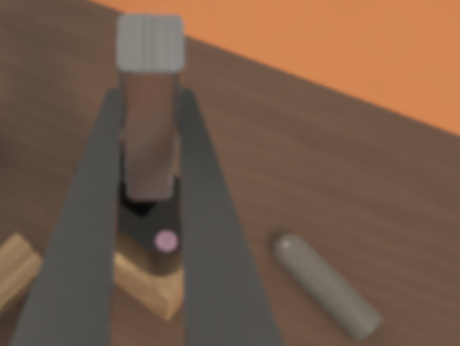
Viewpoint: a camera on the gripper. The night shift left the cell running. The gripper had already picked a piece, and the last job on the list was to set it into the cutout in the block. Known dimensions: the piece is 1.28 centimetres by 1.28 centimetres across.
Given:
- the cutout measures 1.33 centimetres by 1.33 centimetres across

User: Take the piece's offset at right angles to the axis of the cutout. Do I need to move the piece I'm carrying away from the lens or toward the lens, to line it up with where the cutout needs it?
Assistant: I need to move it away from the lens.

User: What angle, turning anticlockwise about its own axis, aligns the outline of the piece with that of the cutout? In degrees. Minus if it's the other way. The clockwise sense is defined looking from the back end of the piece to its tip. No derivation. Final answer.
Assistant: -36

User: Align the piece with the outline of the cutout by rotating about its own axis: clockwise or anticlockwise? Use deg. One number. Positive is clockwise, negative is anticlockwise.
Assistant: 36

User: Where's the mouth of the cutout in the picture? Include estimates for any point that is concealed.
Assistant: (138, 192)

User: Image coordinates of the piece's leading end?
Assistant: (149, 178)

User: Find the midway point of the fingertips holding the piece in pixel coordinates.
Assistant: (150, 94)

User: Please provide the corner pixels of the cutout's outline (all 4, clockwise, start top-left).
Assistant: (134, 165), (167, 188), (143, 221), (109, 197)

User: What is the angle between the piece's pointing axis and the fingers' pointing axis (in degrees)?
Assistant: 65

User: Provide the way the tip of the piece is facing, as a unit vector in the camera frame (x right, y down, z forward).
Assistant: [-0.01, 0.40, 0.92]

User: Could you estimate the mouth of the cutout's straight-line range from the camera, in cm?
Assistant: 24.1 cm

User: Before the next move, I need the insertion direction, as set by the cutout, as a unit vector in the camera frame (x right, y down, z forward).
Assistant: [-0.01, 0.40, 0.92]

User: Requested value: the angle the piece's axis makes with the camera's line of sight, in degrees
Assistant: 19

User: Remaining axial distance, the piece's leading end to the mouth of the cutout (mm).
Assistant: Hard to tell from this far: probably 4 to 29 mm. A closer look would settle it.

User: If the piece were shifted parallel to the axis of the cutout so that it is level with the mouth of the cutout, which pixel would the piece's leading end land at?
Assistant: (149, 200)

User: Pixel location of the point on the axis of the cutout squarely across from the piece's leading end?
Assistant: (138, 170)
